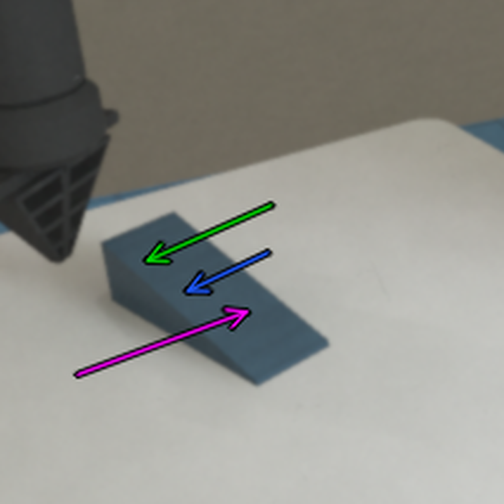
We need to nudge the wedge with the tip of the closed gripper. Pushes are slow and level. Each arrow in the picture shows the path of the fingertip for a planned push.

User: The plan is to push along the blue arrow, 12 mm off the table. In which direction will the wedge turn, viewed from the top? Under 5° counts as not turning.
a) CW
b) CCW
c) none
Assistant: c
